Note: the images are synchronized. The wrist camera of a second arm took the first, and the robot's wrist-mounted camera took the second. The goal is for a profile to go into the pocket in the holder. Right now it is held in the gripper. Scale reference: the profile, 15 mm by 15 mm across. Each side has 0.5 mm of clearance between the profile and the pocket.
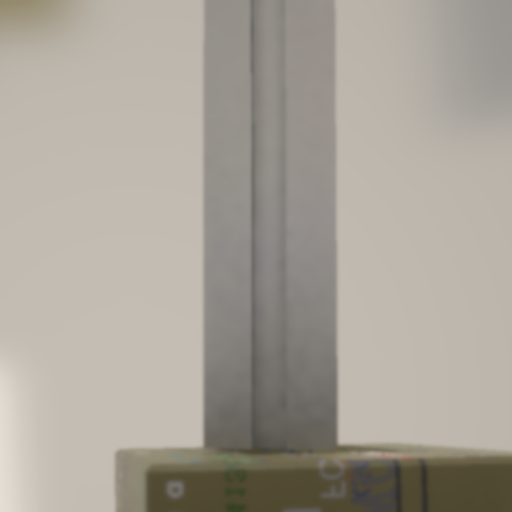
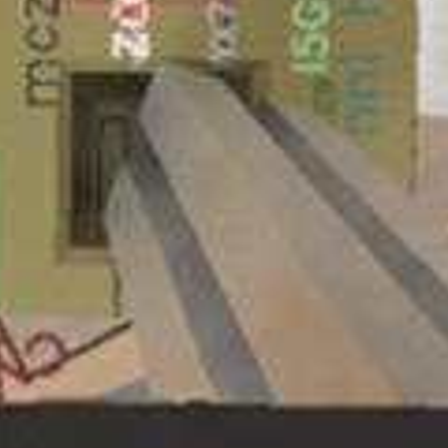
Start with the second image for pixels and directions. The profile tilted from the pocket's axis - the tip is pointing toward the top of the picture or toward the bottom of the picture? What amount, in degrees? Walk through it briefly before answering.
Tip at (211, 165)
50 mm back along its center line: (308, 320)
If it were straight, that would be at (327, 317)
The difference has a component of 3.1 px toward the bottom of the picture
At about 16.06 px/mm, that's 3.1 / 16.06 = 0.2 mm
Its tail end leans asin(0.2 / 50) = 0° that way
=> 0 degrees

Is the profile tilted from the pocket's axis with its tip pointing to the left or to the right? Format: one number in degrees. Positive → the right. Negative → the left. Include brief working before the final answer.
Tip at (211, 165)
50 mm back along its center line: (308, 320)
If it were straight, that would be at (327, 317)
The difference has a component of 18.8 px to the left
At about 16.4 px/mm, that's 18.8 / 16.4 = 1.1 mm
Its tail end leans asin(1.1 / 50) = 1° that way, so its tip points to the right
=> +1

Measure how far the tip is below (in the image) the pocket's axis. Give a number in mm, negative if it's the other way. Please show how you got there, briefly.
Tip at (211, 165), pocket at (162, 163)
Gap along the axis ≈ 0.4 mm
Pushed straight in, it lands at (210, 164)
Its miss has a component of 0.6 px toward the bottom of the picture
Scale that way ≈ 11.11 px/mm
Offset = 0.6 / 11.11 = 0.1 mm
=> +0.1

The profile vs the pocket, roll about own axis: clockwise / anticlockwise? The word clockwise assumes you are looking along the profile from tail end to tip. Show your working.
Across its tip, its midline runs from (182, 243) to (240, 86)
Matched to the pocket, that would run from (209, 248) to (212, 81)
So it's rolled about 19° clockwise
=> clockwise
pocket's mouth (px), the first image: (305, 449)
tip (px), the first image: (271, 447)
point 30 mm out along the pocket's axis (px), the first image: (299, 210)
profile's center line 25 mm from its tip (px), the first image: (271, 246)
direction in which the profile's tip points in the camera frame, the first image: [-0.01, 1.00, -0.04]
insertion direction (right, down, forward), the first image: [0.02, 1.00, -0.03]
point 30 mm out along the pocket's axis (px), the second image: (209, 240)
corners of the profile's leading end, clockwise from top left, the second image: (160, 58), (320, 114), (261, 271), (102, 215)
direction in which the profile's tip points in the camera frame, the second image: [0.04, -0.08, 1.00]
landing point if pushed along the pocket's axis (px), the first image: (271, 450)

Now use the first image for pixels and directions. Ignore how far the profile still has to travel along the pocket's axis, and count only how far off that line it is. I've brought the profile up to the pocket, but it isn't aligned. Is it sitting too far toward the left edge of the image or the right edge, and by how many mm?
The left edge, 4.1 mm

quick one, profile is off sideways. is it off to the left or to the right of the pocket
to the left
